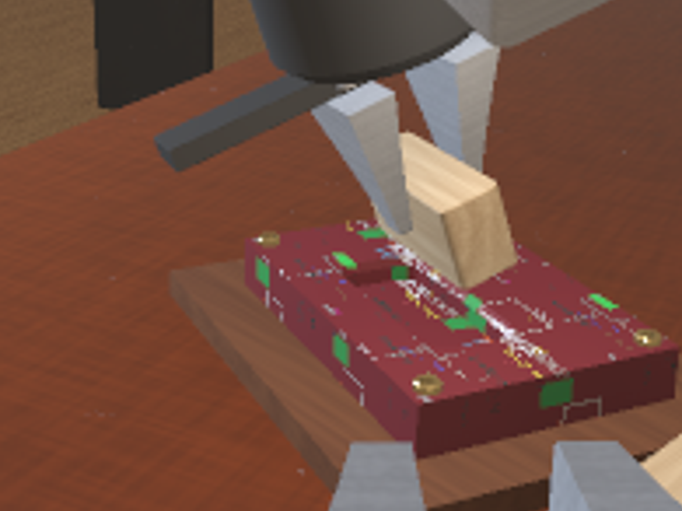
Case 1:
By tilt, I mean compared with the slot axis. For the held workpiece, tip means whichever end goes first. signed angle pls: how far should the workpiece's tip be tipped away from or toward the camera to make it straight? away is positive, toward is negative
-10°
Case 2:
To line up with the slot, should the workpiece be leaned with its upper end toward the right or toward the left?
Its upper end should be leaned toward the right.
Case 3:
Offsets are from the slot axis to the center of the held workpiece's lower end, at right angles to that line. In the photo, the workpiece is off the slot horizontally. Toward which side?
The right side
